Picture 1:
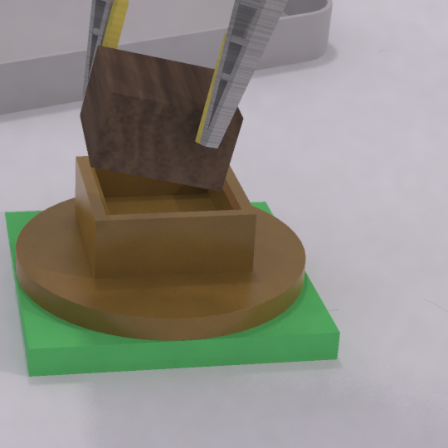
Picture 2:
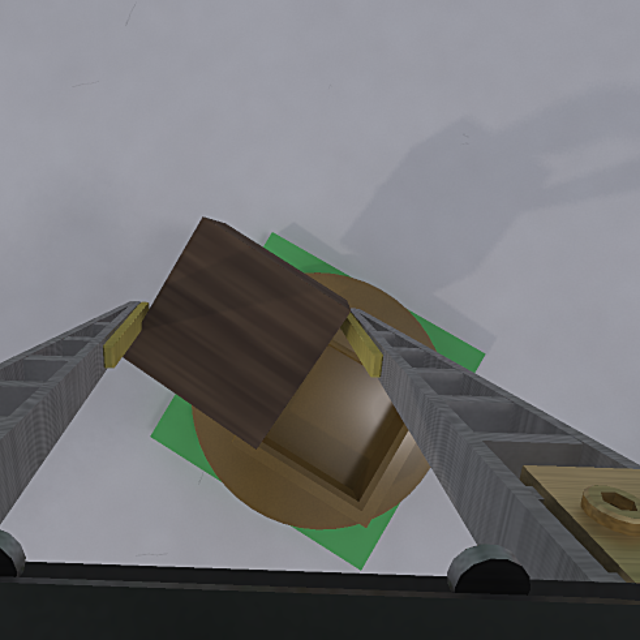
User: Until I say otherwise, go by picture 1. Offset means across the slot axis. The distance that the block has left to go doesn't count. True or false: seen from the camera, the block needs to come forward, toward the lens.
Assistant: False
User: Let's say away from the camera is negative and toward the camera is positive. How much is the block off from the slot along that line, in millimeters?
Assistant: +48 mm
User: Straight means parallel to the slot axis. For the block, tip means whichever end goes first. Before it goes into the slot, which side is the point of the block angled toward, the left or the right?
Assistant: It's angled toward the left.
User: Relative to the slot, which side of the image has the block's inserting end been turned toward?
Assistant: Left
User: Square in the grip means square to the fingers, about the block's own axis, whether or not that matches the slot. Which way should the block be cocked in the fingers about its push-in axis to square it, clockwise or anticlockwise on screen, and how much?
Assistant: anticlockwise, 30°
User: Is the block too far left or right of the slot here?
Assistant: left
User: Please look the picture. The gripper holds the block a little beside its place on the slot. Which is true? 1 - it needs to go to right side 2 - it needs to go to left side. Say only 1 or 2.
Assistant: 1
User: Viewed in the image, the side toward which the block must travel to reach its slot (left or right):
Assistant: Right
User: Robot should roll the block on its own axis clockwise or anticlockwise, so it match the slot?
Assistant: anticlockwise
